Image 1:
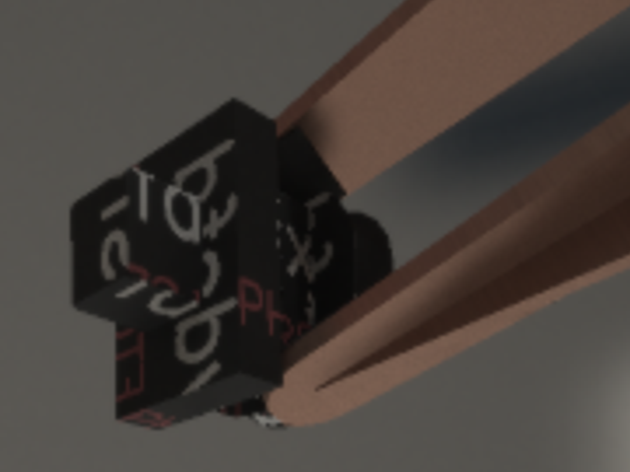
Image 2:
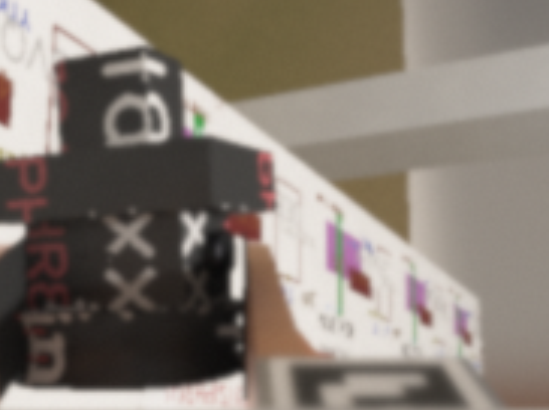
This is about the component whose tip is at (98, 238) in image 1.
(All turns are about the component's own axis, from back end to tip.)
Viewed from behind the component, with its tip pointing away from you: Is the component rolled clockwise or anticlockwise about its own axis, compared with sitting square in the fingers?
Anticlockwise

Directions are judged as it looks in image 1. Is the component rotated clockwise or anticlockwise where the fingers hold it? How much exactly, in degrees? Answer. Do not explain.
22.9° clockwise

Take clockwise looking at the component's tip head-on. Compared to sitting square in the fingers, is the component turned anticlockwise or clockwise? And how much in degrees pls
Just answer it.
22.9° clockwise
